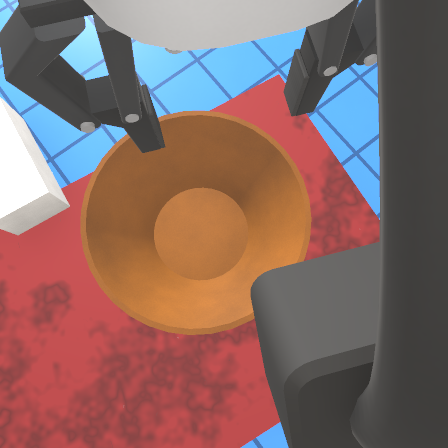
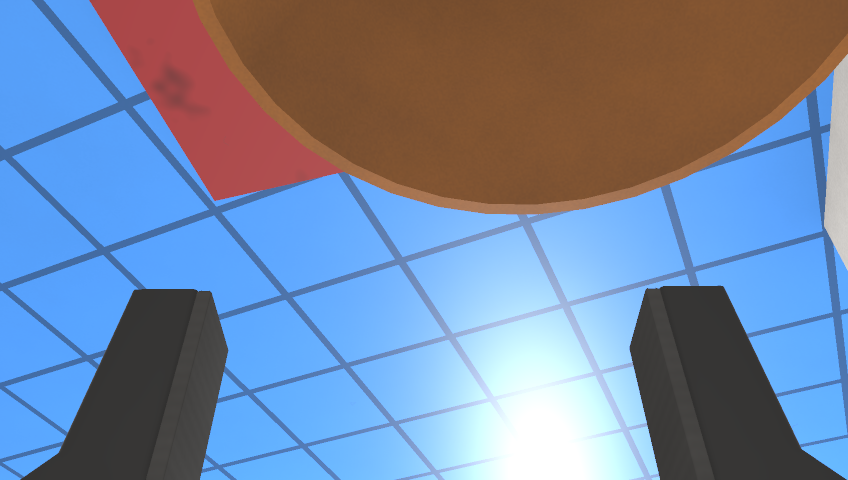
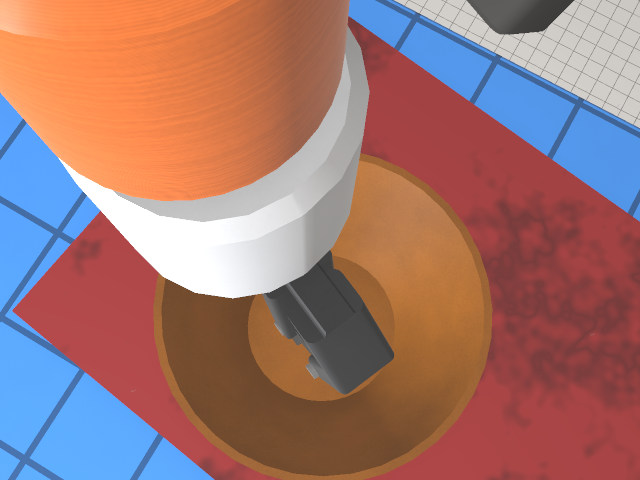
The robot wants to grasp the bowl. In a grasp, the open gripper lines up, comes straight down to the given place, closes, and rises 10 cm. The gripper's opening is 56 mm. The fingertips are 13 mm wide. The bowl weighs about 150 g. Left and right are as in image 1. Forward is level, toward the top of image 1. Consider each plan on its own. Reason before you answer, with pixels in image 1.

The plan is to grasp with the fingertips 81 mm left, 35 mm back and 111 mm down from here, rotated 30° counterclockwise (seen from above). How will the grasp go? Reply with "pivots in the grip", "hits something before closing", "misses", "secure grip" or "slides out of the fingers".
Open fingertips: (78, 271) and (138, 215)
Their height above the table: 30 mm
Way in: clear.
The fingers overlap it by 30 mm from their tips.
Width at the pads: 32 mm
Once gripped, the pads press on it about 25° from head-on.
Weight: about 150 g
Center of mass: (199, 226), 63 mm horizontally from the middle of where it's gripped
That's more twist than the pads can resist.
Answer: pivots in the grip

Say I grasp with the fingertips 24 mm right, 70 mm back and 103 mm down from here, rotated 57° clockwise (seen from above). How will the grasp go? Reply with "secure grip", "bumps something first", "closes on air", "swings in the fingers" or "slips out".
Open fingertips: (229, 264) and (293, 323)
Their height above the table: 39 mm
Way in: clear.
The fingers overlap it by 21 mm from their tips.
Width at the pads: 16 mm
Once gripped, the pads press on it about 20° from head-on.
Weight: about 150 g
Center of mass: (199, 226), 65 mm horizontally from the middle of where it's gripped
That's more twist than the pads can resist.
Answer: swings in the fingers

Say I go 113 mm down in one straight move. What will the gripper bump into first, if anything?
Path of the gripper's tip: (225, 119) to (225, 195)
Height above the table: 141 mm to 28 mm
After 88 mm, a finger hits the bowl at (278, 162).
Answer: The bowl

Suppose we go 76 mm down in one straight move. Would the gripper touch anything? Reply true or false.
Path of the gripper's tip: (225, 119) to (225, 178)
Height above the table: 141 mm to 65 mm
Nothing is in the way.
Answer: false
